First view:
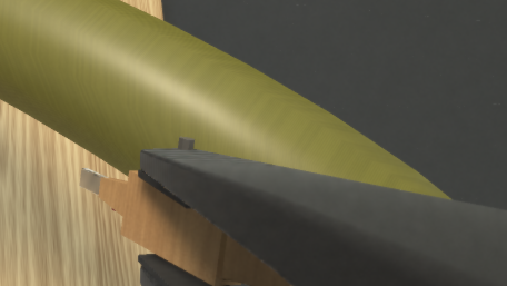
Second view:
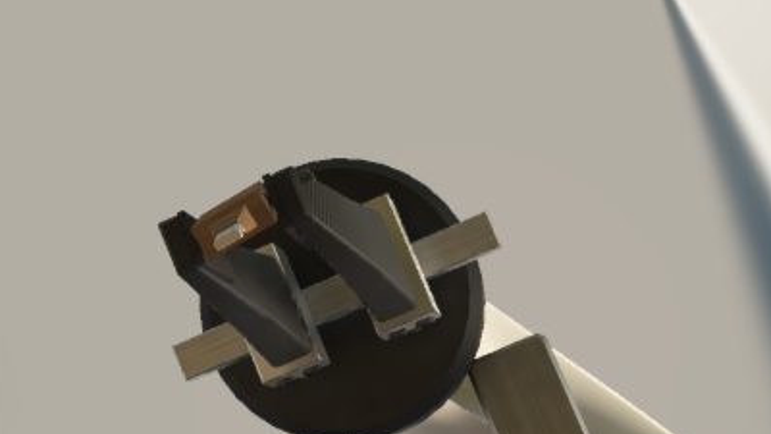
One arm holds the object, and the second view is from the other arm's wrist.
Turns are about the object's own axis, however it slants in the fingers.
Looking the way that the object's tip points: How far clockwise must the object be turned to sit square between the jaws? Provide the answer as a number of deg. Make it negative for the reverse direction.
-6.8

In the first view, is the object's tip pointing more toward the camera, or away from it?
Away
